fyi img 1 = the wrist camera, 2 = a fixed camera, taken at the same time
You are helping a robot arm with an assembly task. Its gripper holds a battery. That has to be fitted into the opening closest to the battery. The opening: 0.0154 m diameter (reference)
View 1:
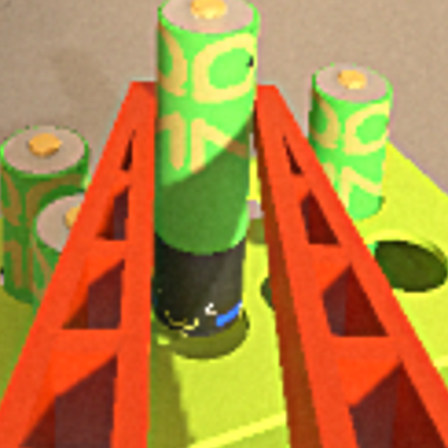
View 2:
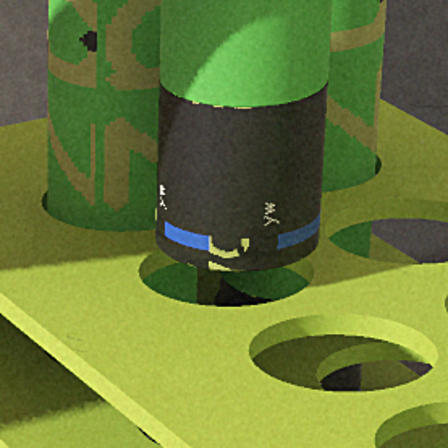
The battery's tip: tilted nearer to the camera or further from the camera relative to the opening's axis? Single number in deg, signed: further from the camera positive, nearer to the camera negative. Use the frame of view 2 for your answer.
0
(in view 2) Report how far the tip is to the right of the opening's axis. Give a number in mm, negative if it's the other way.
0.9
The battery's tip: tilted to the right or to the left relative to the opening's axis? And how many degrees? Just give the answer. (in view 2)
0 degrees
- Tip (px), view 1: (196,303)
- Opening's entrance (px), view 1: (199,321)
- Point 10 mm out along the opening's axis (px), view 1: (201,267)
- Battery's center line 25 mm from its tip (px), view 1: (202,165)
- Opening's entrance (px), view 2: (225,271)
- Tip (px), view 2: (236,242)
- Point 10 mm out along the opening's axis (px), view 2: (229,165)
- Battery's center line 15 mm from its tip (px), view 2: (243,80)
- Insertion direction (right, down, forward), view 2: [0.06, 0.86, 0.51]
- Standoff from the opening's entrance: 2.5 mm
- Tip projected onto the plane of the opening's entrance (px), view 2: (235,268)
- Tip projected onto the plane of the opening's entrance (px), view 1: (196,316)
